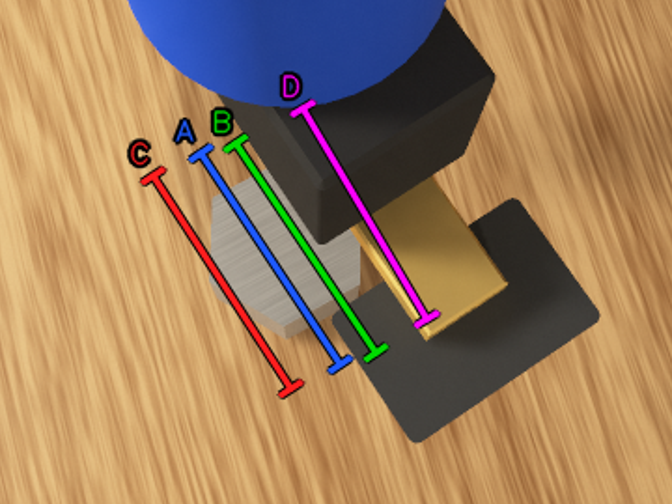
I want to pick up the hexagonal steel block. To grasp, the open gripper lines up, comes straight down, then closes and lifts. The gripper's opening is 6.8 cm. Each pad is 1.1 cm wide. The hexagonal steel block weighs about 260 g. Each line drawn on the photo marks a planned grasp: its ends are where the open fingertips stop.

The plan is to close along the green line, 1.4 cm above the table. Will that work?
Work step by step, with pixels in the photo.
Open fingertips: (235, 143) and (375, 352)
Way in: clear.
The fingers overlap it by 1.2 cm from their tips.
Width at the pads: 3.8 cm
Once gripped, the pads press on it head-on.
Weight: about 260 g
Center of mass: (286, 250), 0.5 cm horizontally from the middle of where it's gripped
The pads can hold that.
Answer: Yes.
